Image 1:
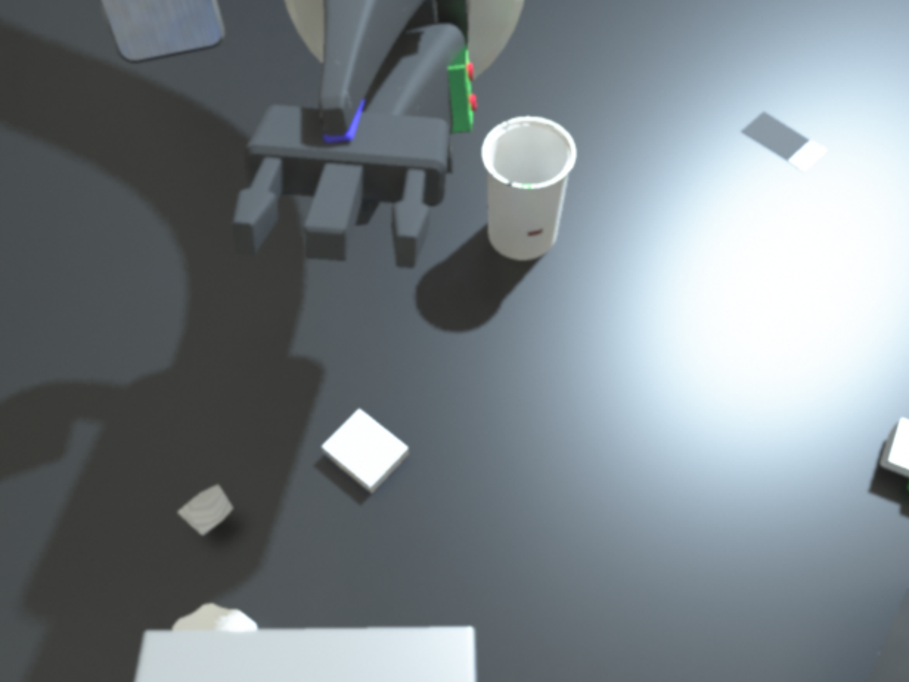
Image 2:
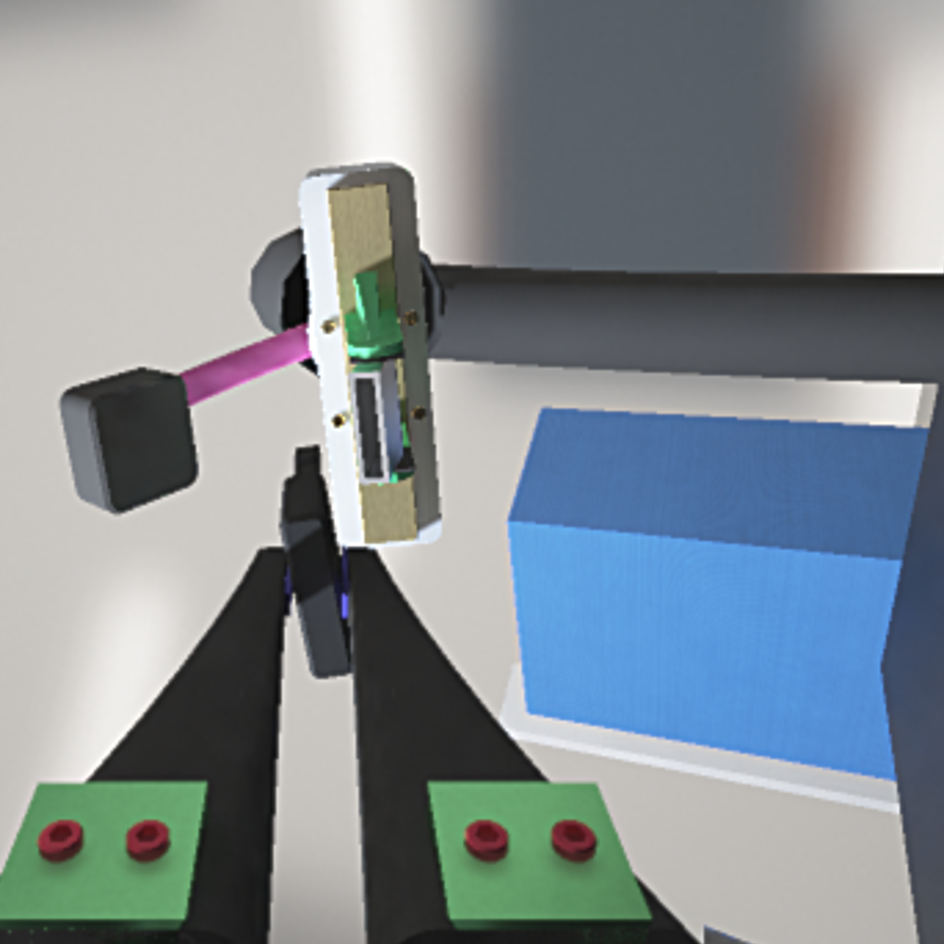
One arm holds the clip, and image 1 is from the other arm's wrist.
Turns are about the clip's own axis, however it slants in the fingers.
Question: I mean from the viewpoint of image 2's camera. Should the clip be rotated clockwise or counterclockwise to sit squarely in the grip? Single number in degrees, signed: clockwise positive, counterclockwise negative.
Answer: 10
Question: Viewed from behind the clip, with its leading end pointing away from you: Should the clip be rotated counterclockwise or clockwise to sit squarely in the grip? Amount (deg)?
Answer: 10° clockwise
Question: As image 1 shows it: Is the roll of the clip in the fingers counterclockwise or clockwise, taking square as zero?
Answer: clockwise
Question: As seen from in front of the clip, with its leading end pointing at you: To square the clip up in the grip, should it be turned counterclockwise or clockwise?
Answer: counterclockwise
